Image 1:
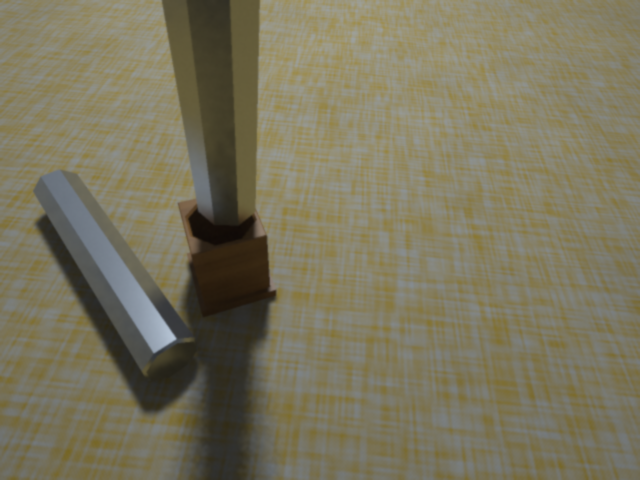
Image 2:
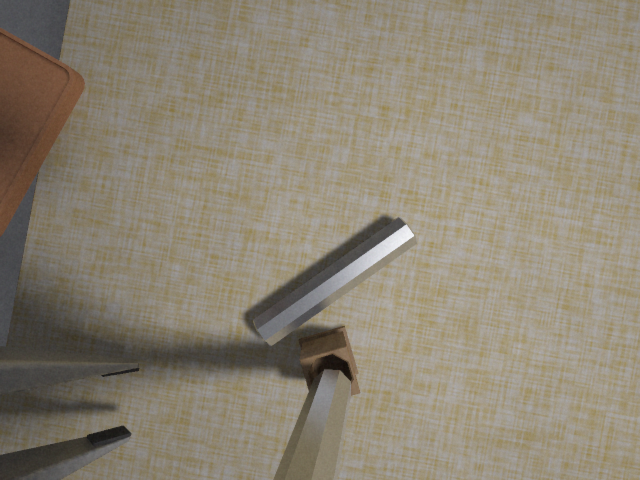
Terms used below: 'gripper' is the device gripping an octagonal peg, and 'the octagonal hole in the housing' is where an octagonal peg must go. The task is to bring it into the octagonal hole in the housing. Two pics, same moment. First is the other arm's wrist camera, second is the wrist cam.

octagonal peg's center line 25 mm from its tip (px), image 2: (325, 412)
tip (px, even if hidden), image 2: (332, 386)
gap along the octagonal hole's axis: 0.6 cm
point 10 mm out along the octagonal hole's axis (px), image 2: (330, 383)
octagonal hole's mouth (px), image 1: (221, 218)

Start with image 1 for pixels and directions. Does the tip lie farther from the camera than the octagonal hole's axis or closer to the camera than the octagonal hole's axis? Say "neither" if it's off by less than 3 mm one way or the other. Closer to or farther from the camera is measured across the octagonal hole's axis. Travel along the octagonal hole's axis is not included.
neither
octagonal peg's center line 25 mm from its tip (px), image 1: (224, 156)
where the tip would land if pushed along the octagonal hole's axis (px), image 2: (332, 382)
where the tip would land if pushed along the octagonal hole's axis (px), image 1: (229, 215)

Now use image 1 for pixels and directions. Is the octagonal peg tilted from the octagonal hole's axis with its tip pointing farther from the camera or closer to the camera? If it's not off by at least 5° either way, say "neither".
farther

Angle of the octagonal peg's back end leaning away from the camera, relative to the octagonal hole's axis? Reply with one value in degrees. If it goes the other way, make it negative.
-10

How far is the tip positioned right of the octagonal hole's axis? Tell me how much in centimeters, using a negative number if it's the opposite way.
0.3
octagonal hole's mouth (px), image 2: (330, 376)

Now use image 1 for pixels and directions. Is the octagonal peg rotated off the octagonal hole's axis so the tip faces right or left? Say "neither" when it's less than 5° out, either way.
neither

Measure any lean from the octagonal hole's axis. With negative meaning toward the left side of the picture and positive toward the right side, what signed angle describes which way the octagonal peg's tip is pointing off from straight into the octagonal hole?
-2°
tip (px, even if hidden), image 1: (227, 203)
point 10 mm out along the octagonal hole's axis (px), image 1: (217, 198)
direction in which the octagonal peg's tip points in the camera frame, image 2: [0.16, -0.07, 0.98]
